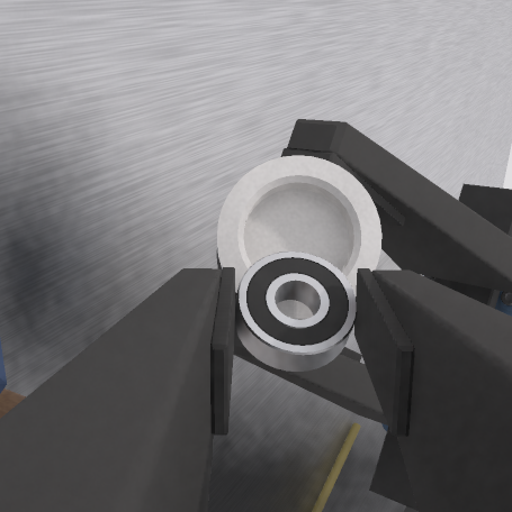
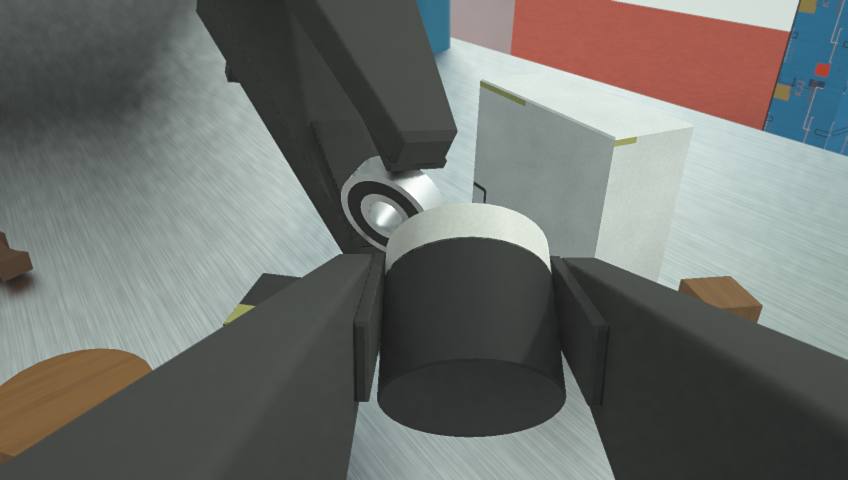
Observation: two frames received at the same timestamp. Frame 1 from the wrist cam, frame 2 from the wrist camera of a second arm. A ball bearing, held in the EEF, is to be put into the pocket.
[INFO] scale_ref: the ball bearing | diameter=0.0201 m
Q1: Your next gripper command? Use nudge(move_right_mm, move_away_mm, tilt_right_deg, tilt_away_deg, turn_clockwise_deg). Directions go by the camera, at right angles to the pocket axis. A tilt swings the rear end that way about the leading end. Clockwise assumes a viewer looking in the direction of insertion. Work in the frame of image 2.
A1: nudge(15.4, 2.8, -27, -6, 0)
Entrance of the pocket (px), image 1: (299,235)
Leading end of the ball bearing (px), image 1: (292,318)
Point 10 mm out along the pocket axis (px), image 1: (306,225)
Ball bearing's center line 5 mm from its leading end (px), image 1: (296,303)
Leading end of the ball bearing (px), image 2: (385,217)
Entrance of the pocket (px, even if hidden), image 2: (466,255)
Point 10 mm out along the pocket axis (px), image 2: (465,214)
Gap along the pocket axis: 6.6 mm
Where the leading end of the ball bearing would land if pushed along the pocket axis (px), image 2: (383,244)
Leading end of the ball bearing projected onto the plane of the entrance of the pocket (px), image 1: (288,320)
